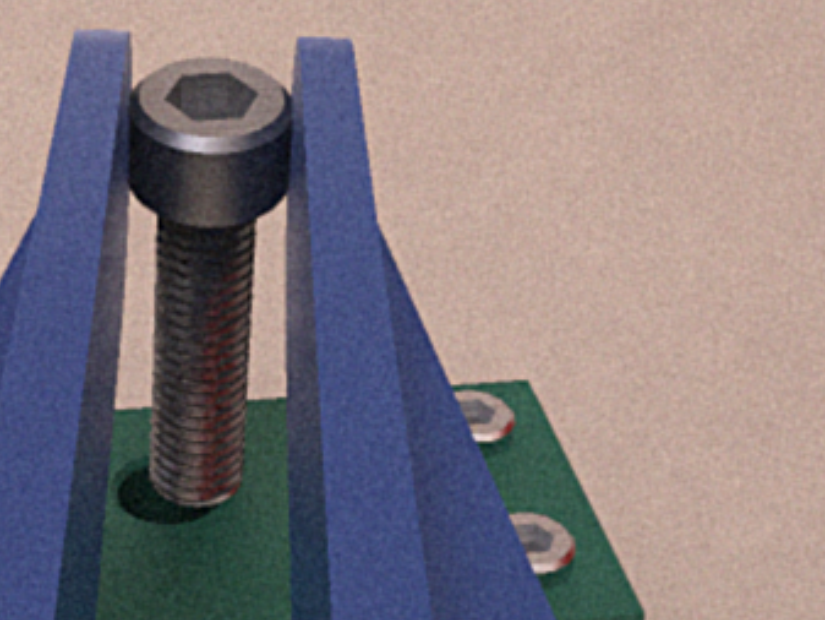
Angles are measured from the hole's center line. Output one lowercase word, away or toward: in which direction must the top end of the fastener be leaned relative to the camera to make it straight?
away
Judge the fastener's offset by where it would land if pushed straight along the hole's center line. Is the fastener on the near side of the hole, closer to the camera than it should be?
No
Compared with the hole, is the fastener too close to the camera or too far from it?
Too far
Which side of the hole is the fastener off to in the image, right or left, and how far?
Right, 1.8 mm
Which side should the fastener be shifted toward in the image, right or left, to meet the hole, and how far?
Left, 1.8 mm
